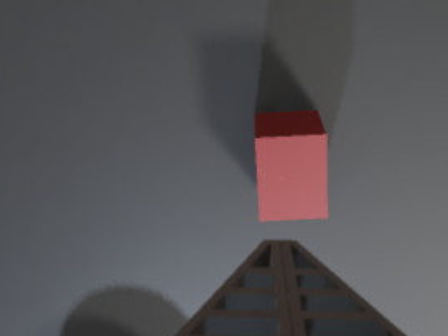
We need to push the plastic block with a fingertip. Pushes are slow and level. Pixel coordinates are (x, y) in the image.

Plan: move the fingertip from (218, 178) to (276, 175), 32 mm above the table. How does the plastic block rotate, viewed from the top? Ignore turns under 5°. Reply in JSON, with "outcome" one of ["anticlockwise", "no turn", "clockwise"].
{"outcome": "no turn"}
